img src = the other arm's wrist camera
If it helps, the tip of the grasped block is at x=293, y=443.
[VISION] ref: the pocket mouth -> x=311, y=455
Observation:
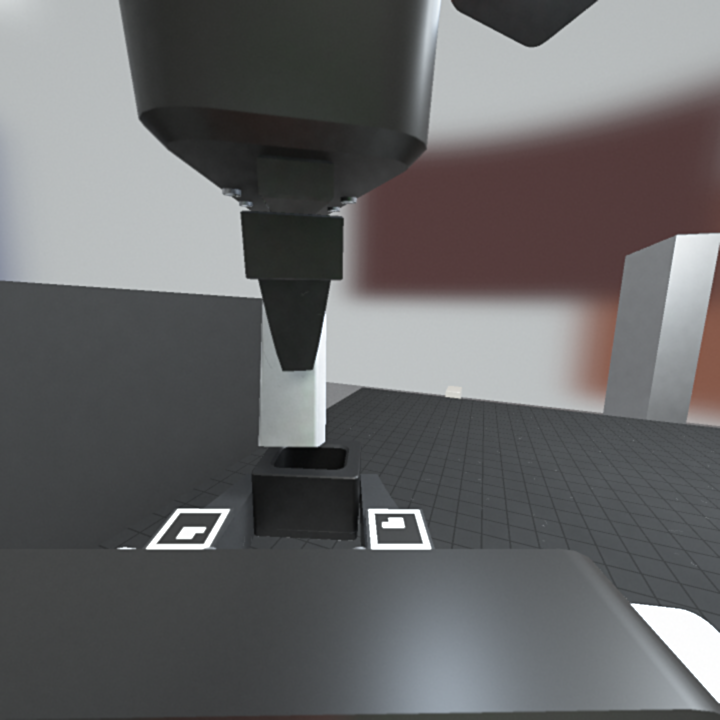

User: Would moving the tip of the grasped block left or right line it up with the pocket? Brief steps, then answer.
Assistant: Leading end at x=293, y=443, pocket at x=311, y=455
Gap along the axis ≈ 4.5 mm
Pushed straight in, it lands at x=293, y=454
Its miss has a component of 18.4 px left
Scale that way ≈ 2.7 px/mm
Offset = 18.4 / 2.7 = 6.8 mm
So: right

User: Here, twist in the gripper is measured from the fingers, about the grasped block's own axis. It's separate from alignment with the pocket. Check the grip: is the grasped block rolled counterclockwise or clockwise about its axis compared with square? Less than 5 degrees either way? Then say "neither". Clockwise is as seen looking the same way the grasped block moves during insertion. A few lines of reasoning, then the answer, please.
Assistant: Across its leading end, its midline runs from x=264, y=443 to x=322, y=443
Square in the fingers, that would run from x=262, y=444 to x=322, y=442
So it's rolled about 18° clockwise
So: clockwise

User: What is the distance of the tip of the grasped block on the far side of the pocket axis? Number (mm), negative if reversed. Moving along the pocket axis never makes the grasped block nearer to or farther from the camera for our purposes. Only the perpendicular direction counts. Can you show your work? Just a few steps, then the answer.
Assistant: Leading end at x=293, y=443, pocket at x=311, y=455
Gap along the axis ≈ 4.5 mm
Pushed straight in, it lands at x=293, y=454
Its miss has a component of 1.7 px to the far side
Scale that way ≈ 1.25 px/mm
Offset = 1.7 / 1.25 = 1.4 mm
So: 1.4

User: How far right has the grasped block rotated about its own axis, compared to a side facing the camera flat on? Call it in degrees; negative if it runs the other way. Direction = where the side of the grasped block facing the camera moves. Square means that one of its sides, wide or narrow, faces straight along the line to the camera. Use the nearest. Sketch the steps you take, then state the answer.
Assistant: Across its leading end, its midline runs from x=264, y=443 to x=322, y=443
Square to the camera, that would run from x=262, y=444 to x=322, y=442
So it's rolled about 16° left
So: -16

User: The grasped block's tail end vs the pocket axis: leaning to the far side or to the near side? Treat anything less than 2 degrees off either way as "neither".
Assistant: far side

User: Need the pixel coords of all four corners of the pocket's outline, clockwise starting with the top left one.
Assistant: x=284, y=443, x=347, y=445, x=343, y=468, x=270, y=465

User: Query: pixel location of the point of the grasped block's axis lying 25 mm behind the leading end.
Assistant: x=294, y=376

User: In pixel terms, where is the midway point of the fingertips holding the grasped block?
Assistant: x=296, y=353

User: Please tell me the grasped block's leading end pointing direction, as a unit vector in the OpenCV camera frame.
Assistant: [0.01, 0.99, -0.10]
